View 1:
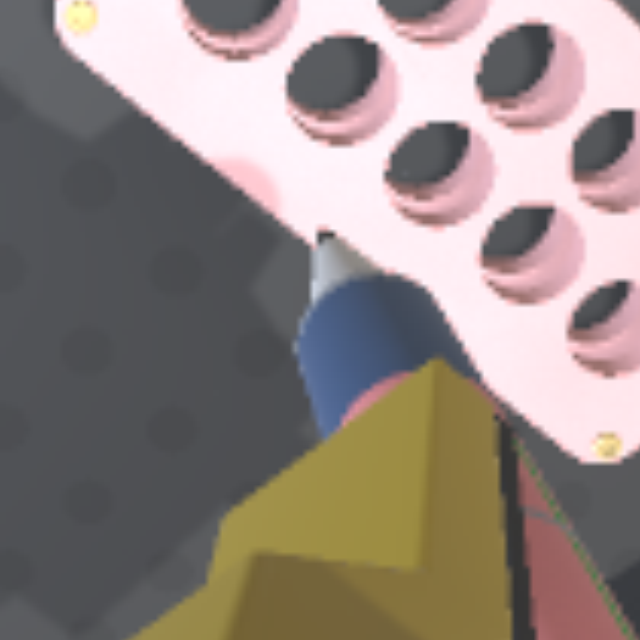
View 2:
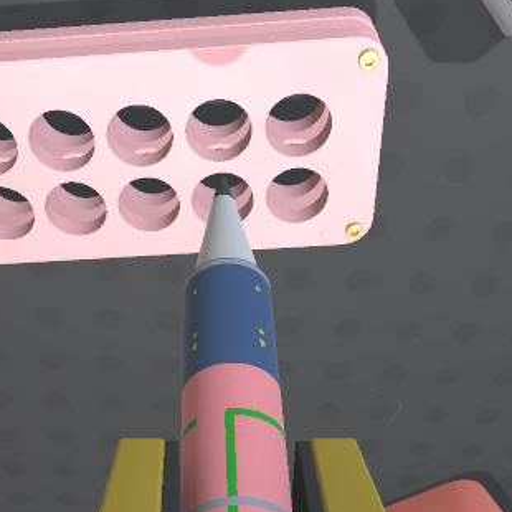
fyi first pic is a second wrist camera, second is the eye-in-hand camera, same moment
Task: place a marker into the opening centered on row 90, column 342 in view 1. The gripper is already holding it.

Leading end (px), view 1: (323, 233)
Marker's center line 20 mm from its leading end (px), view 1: (346, 285)
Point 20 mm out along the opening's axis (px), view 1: (358, 124)
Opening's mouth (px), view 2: (218, 131)
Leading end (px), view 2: (222, 179)
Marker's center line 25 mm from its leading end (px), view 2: (225, 249)
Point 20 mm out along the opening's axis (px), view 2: (220, 168)
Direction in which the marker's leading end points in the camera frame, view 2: [0.00, -0.73, 0.68]
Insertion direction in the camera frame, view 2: [0.00, -0.70, 0.71]
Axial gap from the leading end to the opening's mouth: 44.1 mm
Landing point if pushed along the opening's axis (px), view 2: (218, 92)
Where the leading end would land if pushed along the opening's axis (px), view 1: (293, 139)
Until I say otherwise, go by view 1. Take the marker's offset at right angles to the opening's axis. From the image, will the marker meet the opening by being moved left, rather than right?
No
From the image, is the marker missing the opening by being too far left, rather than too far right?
Yes
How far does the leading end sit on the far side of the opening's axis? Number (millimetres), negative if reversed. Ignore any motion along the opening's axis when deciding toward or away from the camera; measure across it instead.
4.5
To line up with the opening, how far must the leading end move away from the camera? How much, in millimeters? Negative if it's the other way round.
-4.5
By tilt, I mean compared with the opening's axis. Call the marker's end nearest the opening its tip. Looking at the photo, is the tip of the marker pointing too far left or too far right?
It's pointing too far left.
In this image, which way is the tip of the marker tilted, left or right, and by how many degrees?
Left, 2 degrees
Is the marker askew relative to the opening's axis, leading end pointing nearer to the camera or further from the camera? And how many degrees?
Further, 1 deg
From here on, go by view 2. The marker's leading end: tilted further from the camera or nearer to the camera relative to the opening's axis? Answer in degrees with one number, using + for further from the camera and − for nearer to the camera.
-3
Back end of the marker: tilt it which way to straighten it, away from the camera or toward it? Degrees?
Toward the camera, 3°
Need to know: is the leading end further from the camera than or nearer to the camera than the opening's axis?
Nearer
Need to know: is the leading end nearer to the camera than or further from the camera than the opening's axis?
Nearer
